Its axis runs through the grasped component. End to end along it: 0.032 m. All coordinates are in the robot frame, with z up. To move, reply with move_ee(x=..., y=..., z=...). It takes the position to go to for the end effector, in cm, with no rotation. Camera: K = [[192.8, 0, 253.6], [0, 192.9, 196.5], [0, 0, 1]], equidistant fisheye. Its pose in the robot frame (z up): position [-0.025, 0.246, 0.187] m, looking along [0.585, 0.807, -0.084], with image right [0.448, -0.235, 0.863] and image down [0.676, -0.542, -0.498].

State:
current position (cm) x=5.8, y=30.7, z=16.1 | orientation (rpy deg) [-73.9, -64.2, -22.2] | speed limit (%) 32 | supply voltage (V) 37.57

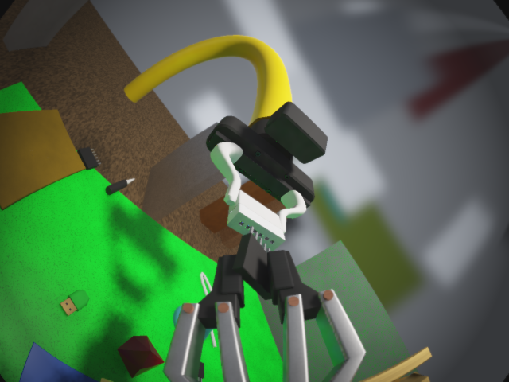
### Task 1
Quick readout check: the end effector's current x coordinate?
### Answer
5.8 cm
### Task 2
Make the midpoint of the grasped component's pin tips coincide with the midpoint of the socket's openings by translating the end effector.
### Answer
move_ee(x=5.6, y=31.3, z=16.0)
